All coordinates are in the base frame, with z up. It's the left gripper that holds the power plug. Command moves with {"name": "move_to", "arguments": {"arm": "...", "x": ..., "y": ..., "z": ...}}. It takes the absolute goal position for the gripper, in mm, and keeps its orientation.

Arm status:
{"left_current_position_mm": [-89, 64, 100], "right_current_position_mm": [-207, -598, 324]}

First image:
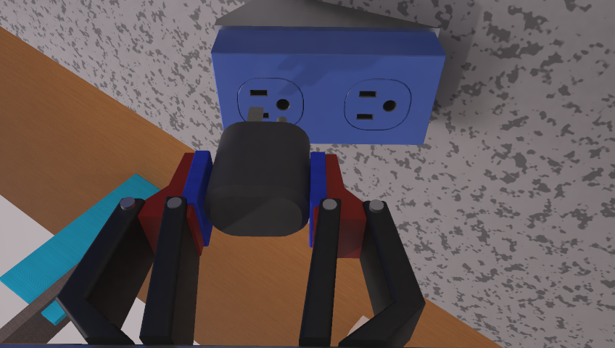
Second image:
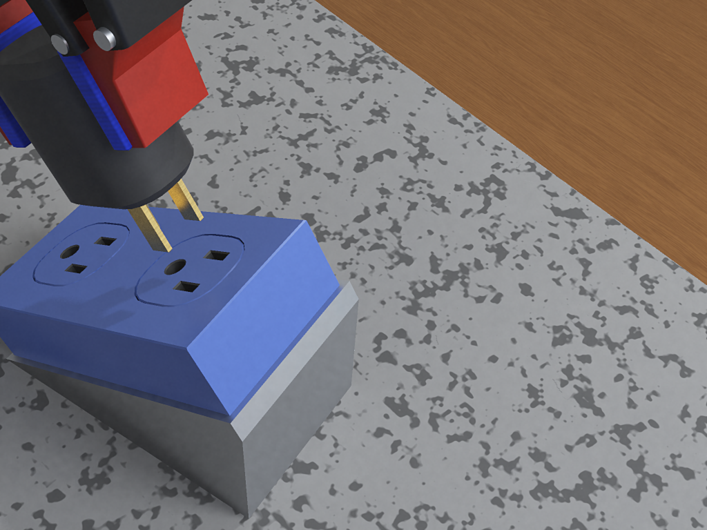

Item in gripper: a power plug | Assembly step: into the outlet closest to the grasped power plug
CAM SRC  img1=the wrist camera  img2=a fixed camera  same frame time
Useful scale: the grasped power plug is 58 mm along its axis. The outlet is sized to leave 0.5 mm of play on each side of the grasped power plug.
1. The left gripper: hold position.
{"name": "move_to", "arguments": {"arm": "left", "x": -89, "y": 64, "z": 100}}
